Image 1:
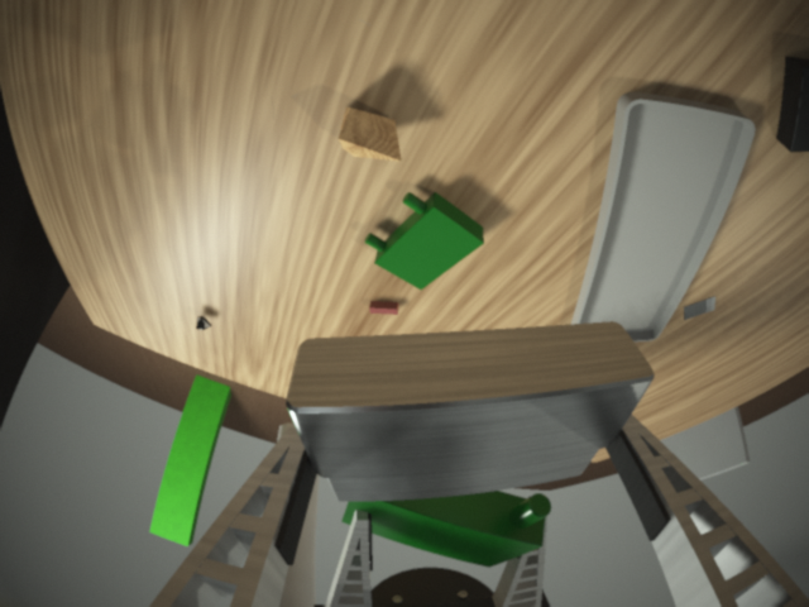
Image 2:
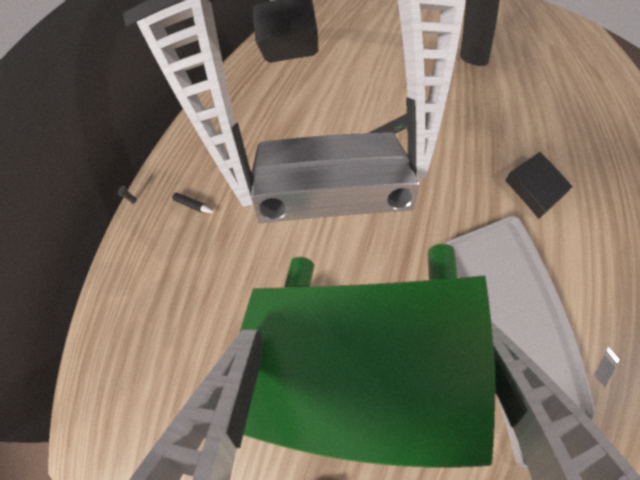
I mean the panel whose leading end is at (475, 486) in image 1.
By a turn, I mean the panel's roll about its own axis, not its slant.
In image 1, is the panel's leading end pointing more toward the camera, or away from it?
Toward

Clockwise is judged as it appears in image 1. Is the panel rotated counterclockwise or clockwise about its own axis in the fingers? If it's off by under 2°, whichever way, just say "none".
Clockwise

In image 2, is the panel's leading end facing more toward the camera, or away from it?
Away

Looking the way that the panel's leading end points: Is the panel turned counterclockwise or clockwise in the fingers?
Counterclockwise
